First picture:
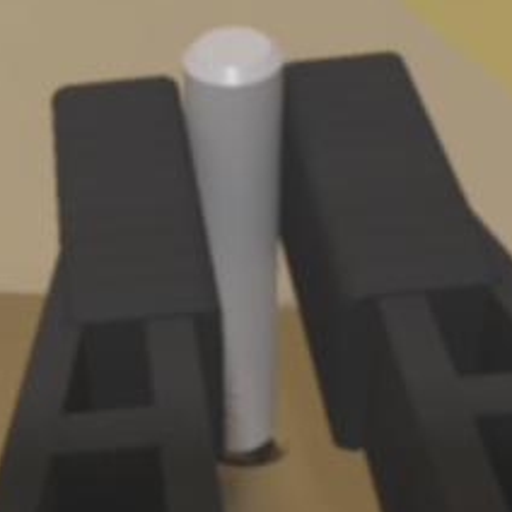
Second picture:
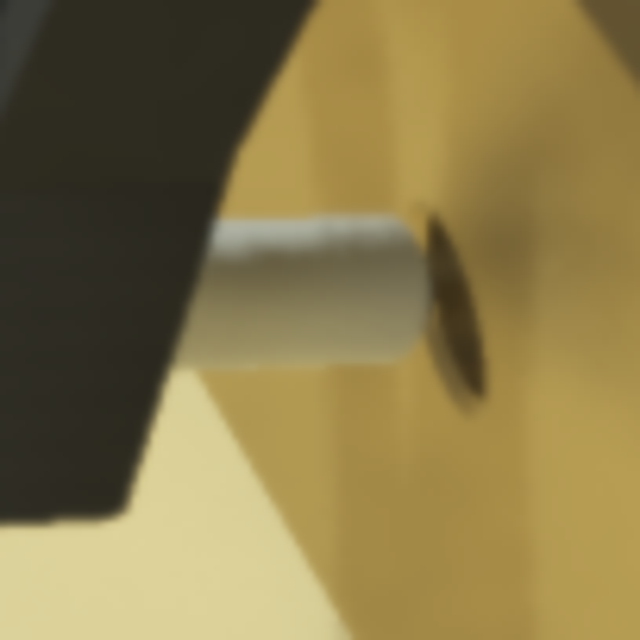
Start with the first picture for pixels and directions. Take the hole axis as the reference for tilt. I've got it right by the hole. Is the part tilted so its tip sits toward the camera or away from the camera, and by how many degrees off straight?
Tip away from the camera, 23°

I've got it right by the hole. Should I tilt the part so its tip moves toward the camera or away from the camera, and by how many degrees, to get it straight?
Tip toward the camera, 23°

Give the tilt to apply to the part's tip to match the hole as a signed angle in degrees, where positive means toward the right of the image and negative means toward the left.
-5°

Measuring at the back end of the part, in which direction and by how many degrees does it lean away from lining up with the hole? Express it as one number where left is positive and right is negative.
+5°

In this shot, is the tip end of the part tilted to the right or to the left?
It's tilted to the right.

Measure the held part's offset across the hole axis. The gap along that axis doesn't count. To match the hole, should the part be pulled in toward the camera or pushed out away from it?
Pushed out

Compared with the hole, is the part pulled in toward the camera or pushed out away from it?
Pulled in

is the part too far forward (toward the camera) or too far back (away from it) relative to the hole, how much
too far forward, 2.2 mm
